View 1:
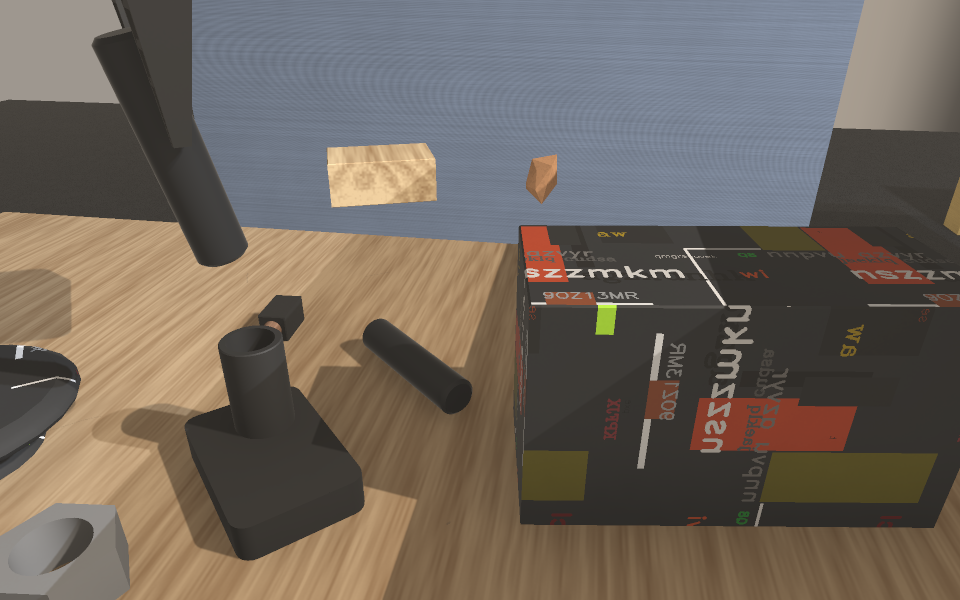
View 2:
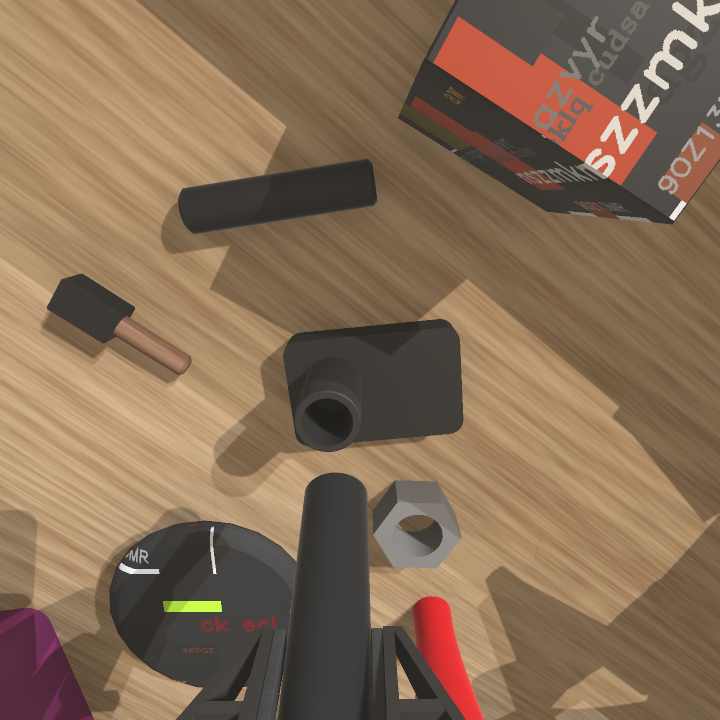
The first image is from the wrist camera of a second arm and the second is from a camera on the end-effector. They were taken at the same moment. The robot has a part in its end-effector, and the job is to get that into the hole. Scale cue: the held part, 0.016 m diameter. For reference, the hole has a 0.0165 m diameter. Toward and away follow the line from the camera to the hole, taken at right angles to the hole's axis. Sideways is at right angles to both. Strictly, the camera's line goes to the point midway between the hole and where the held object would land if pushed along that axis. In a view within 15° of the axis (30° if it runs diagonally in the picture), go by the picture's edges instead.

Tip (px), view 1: (224, 256)
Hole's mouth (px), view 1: (250, 339)
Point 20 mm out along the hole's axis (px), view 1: (240, 287)
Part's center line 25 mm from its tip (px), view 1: (191, 183)
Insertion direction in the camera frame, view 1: [0.00, 0.89, 0.46]
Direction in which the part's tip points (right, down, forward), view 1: [0.18, 0.82, 0.55]
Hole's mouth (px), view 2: (327, 422)
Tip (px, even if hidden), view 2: (336, 492)
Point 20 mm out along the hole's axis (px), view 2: (322, 453)
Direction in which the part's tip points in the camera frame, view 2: [-0.01, -0.51, 0.86]
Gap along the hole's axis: 33.7 mm
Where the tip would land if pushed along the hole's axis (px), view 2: (341, 432)
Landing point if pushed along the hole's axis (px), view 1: (242, 348)

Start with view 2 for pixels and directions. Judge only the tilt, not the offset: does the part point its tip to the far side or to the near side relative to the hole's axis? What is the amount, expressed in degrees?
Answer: Near side, 12.2°

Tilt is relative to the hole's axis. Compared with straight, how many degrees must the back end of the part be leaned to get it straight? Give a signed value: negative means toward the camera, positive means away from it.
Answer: -12.2°

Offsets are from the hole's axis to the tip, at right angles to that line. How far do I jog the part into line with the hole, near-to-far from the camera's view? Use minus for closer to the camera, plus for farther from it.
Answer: -2.9 mm

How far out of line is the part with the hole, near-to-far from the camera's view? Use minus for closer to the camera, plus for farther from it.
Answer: +2.9 mm

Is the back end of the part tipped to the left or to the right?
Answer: right

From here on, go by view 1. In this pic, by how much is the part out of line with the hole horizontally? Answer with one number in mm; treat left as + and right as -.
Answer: +3.0 mm
